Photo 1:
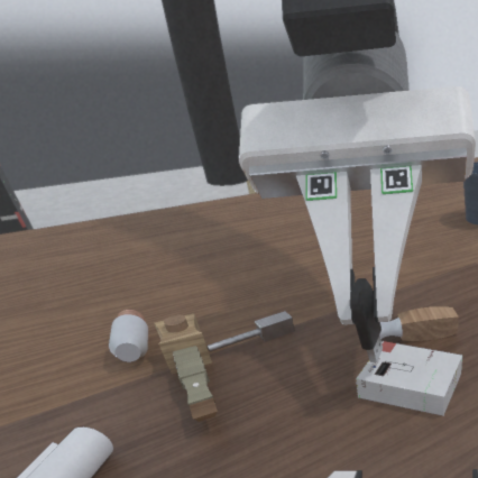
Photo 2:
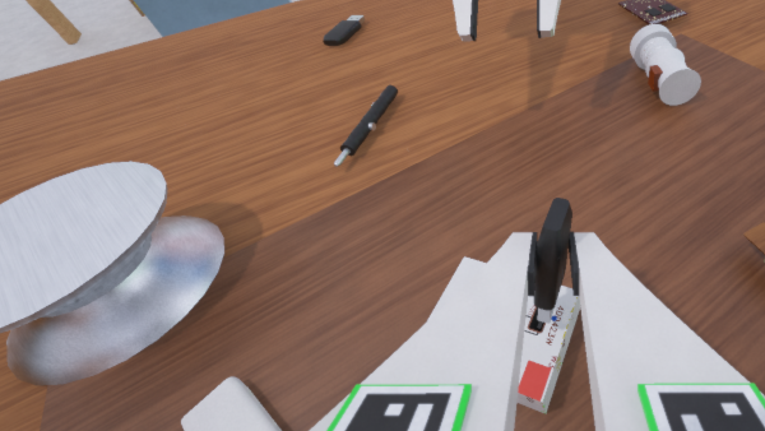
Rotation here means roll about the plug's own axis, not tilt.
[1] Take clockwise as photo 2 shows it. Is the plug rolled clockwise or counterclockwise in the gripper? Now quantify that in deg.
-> 15 degrees clockwise

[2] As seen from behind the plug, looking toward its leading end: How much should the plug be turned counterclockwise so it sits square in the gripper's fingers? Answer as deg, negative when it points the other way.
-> 15

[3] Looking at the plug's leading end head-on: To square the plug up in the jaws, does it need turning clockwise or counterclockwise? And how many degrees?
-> 15 degrees clockwise

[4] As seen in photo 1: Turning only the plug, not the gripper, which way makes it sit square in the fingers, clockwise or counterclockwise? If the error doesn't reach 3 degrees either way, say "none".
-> Counterclockwise
